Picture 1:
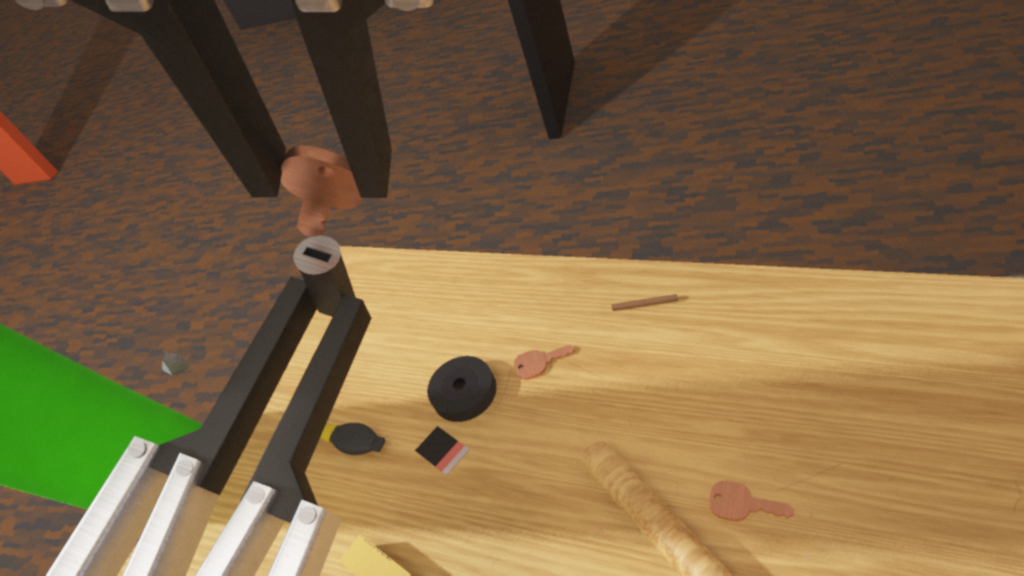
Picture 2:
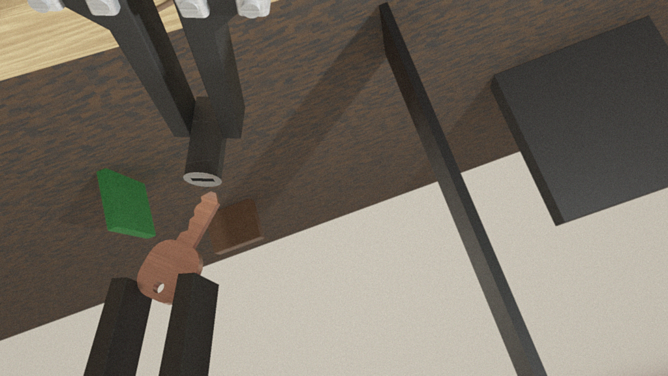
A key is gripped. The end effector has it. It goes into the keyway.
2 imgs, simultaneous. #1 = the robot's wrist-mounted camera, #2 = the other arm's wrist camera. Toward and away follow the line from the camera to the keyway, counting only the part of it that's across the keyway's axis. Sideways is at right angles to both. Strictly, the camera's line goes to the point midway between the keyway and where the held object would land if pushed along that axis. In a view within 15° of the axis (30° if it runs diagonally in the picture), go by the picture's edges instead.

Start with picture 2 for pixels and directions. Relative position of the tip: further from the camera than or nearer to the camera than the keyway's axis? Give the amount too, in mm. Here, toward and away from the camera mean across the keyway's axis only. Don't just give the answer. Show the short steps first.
Picture 2: tip at (214, 193), keyway at (202, 179)
Picture 1: tip at (309, 232), keyway at (317, 254)
Let g be the gap along the axis, d the offset away from picture 2's camera, and s the offset to the right in picture 2
s ≈ 4.7 mm
In picture 2 it looks 4.4 mm out along the axis: 0.93 g + 0.36 d - 0.01 s = 4.4
In picture 1 it looks 0.2 mm across the axis (right is positive): 0.88 d - 0.48 s = 0.2
Solving: g = 3.7 mm, d = 2.8 mm
So: 2.8 mm further

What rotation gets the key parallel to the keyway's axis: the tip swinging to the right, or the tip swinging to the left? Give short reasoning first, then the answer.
Tip at (214, 193)
30 mm back along its center line: (171, 268)
If it were straight, that would be at (203, 276)
The difference has a component of 32.9 px to the left
At about 3.06 px/mm, that's 32.9 / 3.06 = 10.8 mm
Its tail end leans asin(10.8 / 30) = 21° that way, so its tip points to the right
So: left

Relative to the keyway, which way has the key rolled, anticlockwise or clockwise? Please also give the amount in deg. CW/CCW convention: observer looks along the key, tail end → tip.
13° anticlockwise
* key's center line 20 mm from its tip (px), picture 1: (318, 199)
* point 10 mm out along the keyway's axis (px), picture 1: (309, 234)
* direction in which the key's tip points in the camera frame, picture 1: [-0.37, 0.36, 0.86]
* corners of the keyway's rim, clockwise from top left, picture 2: (190, 177), (213, 178), (215, 181), (192, 180)
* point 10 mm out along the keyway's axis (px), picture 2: (199, 206)
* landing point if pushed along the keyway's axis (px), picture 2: (215, 184)
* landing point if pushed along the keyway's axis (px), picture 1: (312, 240)

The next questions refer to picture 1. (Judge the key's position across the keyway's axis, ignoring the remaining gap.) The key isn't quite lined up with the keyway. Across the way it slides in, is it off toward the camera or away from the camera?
away

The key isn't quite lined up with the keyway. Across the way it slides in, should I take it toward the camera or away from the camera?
toward
